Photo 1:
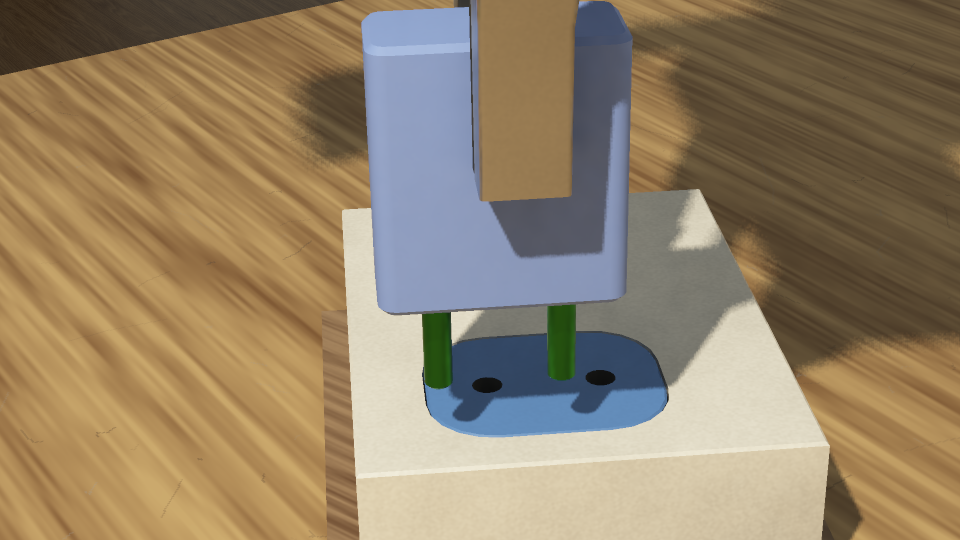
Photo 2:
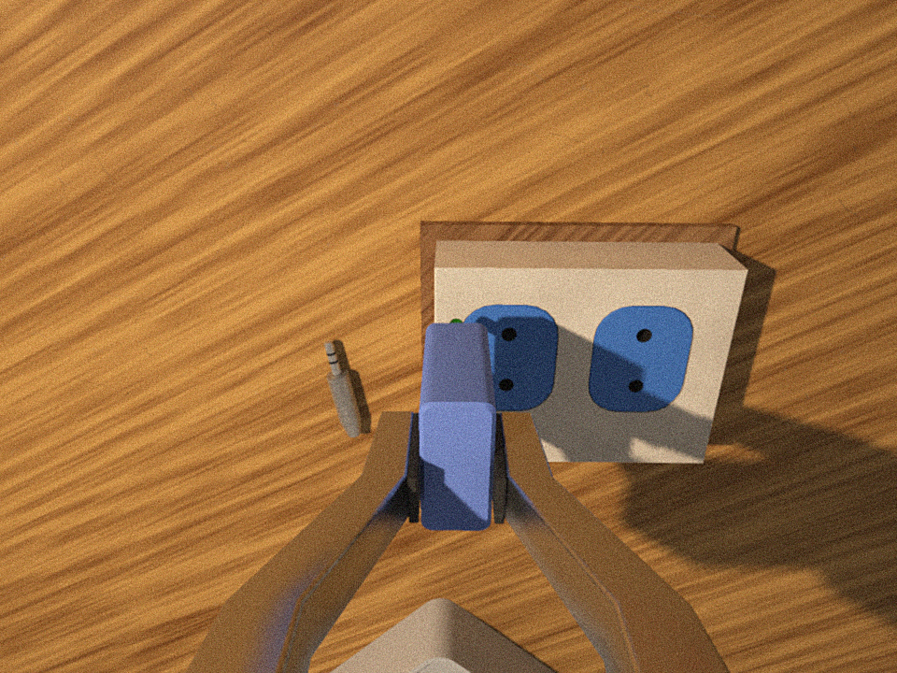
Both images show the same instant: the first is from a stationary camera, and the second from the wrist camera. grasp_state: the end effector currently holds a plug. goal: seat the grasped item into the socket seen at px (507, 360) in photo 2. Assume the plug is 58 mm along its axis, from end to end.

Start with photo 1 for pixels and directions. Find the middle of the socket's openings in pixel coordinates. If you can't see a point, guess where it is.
[543, 381]
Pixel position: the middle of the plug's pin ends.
[500, 379]
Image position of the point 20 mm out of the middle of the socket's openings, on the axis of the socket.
[543, 274]
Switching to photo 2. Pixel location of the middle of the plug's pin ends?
[455, 352]
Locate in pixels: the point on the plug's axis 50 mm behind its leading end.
[456, 452]
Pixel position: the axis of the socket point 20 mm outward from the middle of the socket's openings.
[512, 392]
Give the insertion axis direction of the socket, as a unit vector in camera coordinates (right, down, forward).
[0.01, -0.45, 0.89]
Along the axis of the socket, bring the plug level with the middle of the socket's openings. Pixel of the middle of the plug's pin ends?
[455, 335]
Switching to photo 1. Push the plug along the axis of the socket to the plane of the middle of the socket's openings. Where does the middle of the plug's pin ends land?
[501, 441]
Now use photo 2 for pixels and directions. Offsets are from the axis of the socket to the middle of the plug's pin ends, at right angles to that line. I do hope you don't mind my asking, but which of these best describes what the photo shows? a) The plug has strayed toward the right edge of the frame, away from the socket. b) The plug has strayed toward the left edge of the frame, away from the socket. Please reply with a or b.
b
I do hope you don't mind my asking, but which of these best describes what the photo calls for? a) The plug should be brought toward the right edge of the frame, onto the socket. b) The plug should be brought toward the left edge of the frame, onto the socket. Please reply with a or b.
a
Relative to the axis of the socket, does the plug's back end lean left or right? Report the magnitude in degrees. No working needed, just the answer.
0°
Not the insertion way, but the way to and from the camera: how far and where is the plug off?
10.7 mm too close to the camera
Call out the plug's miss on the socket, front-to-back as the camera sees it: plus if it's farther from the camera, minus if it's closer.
-10.7 mm
